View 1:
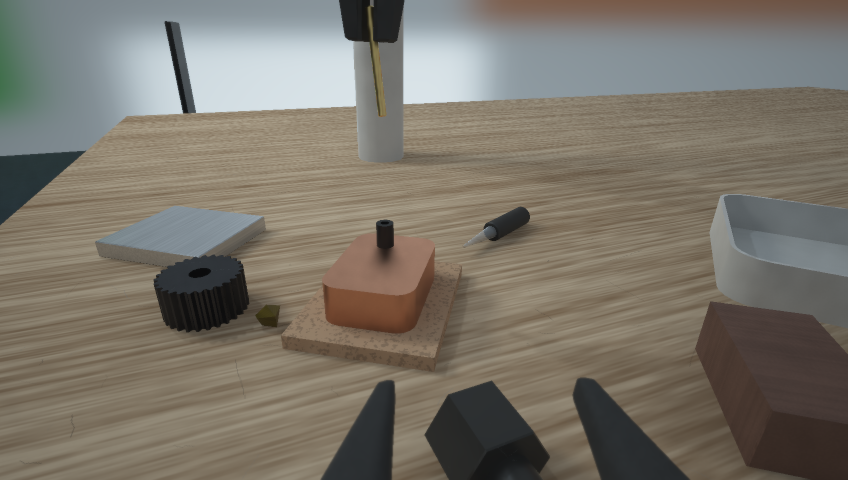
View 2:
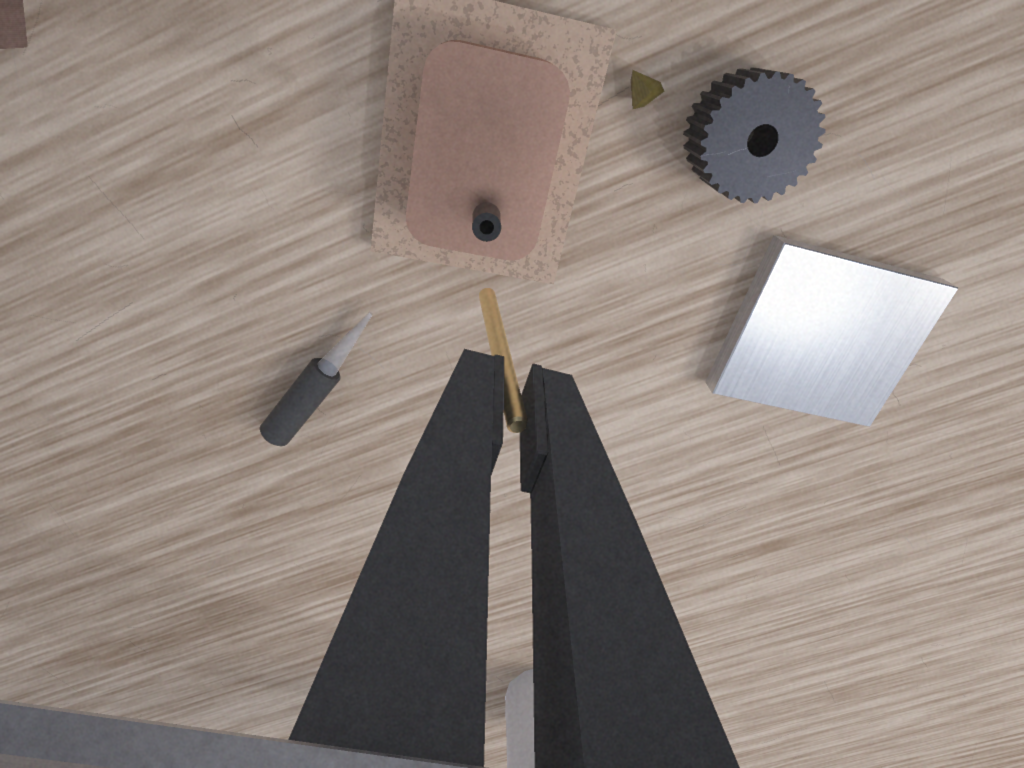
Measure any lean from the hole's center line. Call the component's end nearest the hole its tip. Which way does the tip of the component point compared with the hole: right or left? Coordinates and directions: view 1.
Right

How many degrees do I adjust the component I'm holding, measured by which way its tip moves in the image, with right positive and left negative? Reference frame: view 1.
-6°

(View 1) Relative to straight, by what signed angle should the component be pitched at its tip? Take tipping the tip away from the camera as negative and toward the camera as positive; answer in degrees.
-9°

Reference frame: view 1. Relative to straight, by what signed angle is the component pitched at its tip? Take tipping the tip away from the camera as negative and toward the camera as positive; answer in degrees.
+9°
